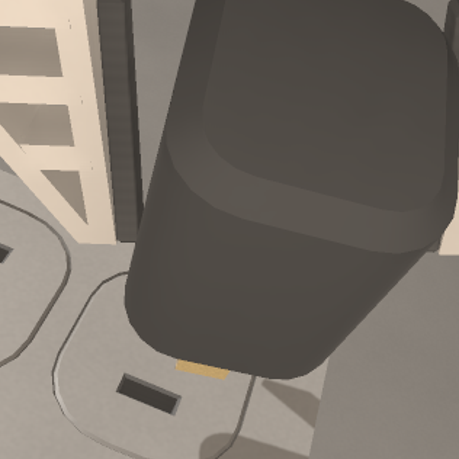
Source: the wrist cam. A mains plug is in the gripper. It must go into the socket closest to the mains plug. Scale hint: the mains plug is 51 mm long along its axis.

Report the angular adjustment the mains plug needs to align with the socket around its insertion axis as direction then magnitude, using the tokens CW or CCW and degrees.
CW 11
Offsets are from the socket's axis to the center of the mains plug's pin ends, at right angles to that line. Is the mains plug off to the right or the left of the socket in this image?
The right
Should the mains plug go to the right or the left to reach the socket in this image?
The left
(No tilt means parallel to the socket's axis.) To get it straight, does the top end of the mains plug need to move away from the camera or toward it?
Away
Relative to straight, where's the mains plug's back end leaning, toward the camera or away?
It's leaning toward the camera.
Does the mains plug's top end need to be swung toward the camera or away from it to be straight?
The top end needs to be swung away from the camera.
